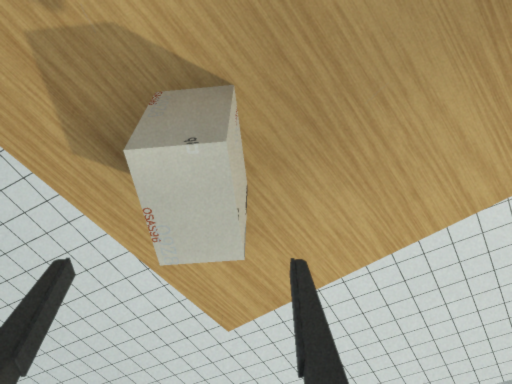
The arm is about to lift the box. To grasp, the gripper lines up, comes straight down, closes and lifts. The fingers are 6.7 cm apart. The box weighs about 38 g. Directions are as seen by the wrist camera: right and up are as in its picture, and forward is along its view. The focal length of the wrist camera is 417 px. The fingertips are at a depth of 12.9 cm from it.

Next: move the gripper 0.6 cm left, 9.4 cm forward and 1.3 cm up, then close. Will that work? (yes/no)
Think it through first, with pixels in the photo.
Open fingertips: (139, 210) and (264, 210)
Their height above the table: 2.5 cm
Way in: clear.
The fingers overlap it by 3.6 cm from their tips.
Width at the pads: 3.9 cm
Once gripped, the pads press on it head-on.
Weight: about 38 g
Center of mass: (198, 172), 2.9 cm horizontally from the middle of where it's gripped
The pads can hold that.
Answer: yes
